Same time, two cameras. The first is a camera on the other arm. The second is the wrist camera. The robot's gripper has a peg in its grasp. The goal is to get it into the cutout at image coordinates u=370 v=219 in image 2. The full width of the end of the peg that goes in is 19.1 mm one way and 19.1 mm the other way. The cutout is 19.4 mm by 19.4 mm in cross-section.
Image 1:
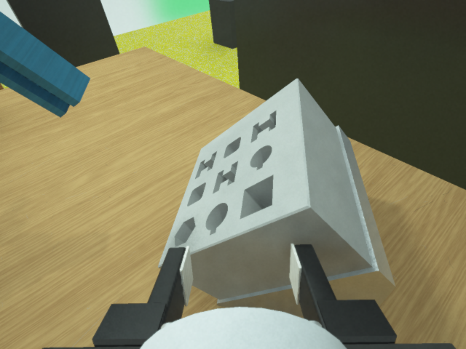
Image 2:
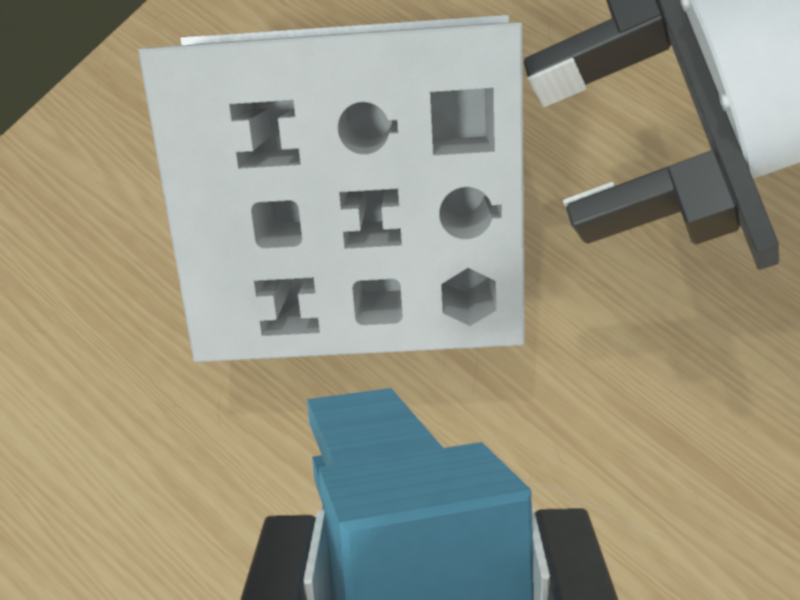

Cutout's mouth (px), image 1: (225, 177)
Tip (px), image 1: (75, 97)
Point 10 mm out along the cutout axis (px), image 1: (214, 168)
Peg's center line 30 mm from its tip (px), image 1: (12, 56)
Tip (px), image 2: (352, 434)
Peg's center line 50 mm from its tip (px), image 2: (409, 535)
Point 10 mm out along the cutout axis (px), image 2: (369, 226)
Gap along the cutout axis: 92.7 mm
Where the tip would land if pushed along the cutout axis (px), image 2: (374, 292)
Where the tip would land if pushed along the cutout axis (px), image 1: (200, 191)
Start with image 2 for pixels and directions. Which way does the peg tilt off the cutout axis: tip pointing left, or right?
Left
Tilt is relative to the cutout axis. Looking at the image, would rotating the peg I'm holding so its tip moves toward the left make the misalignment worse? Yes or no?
Yes
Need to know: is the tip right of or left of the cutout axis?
Right
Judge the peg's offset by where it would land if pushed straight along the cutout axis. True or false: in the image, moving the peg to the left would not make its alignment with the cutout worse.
True
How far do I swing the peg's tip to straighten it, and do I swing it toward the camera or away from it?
14°, toward the camera
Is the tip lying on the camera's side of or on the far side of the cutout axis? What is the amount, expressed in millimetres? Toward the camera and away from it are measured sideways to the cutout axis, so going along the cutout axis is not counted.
Far side, 25.2 mm
